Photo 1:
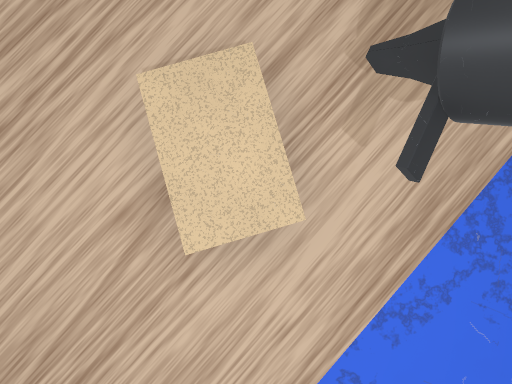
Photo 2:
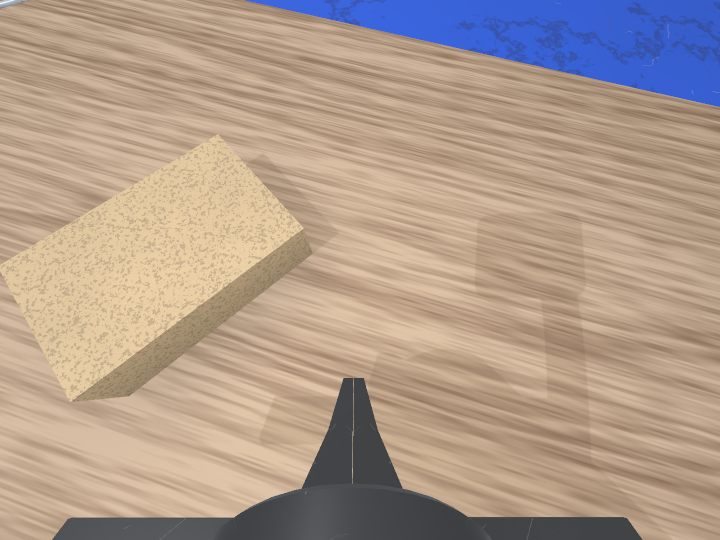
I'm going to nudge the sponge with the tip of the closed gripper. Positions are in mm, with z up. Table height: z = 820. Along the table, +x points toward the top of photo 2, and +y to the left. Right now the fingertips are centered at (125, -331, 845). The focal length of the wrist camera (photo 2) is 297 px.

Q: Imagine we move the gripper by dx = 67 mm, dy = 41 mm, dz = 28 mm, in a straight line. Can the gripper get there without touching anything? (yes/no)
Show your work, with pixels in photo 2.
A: Path of the gripper's tip: (353, 391) to (243, 199)
Height above the table: 25 mm to 53 mm
Nothing is in the way.
Answer: yes

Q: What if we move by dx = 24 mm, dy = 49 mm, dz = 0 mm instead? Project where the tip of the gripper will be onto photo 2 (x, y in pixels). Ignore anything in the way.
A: (233, 327)

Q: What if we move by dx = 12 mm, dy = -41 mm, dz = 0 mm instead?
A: (455, 359)

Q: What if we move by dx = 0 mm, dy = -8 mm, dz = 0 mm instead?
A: (375, 391)
